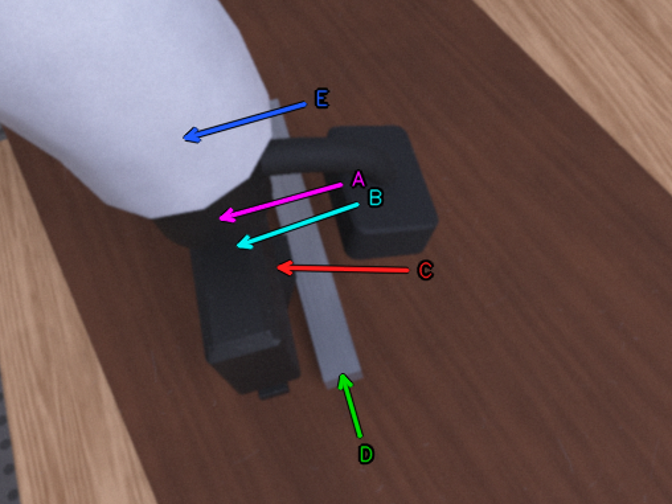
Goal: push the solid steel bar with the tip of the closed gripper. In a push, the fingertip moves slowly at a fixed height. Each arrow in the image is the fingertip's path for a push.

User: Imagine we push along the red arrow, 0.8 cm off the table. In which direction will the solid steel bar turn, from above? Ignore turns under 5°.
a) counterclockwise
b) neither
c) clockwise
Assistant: c
